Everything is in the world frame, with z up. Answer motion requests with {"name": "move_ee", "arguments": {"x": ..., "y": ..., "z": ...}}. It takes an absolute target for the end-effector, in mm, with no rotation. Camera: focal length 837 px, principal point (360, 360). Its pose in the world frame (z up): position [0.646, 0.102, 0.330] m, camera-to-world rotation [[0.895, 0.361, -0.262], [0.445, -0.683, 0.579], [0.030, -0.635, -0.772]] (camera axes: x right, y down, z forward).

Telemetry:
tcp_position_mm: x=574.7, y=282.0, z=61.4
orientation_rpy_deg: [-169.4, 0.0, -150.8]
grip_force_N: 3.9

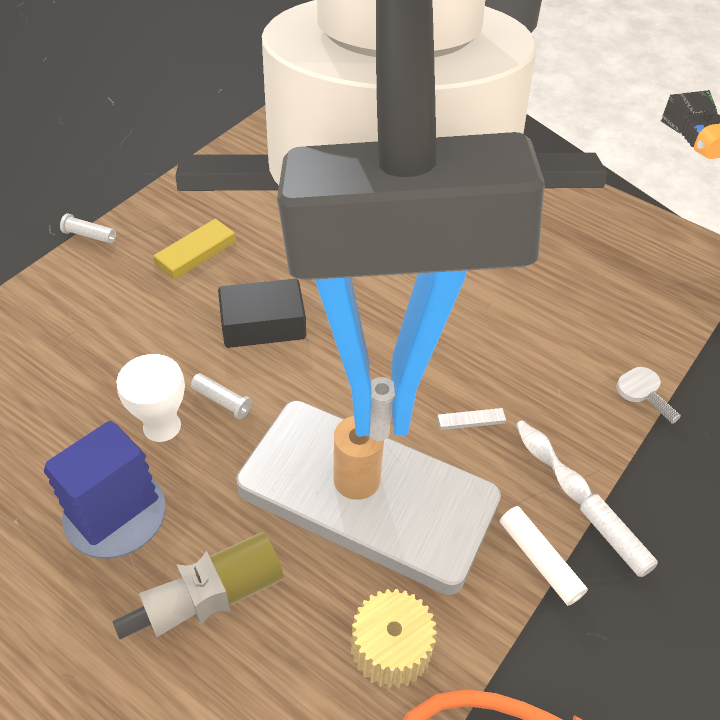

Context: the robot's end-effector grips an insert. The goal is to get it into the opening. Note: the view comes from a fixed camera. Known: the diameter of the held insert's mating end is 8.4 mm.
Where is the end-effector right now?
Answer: x=574.7, y=282.0, z=61.4

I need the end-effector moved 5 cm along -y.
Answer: {"name": "move_ee", "arguments": {"x": 574.7, "y": 232.0, "z": 61.4}}

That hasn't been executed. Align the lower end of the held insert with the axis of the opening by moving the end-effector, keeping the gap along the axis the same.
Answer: {"name": "move_ee", "arguments": {"x": 567.5, "y": 278.4, "z": 61.4}}
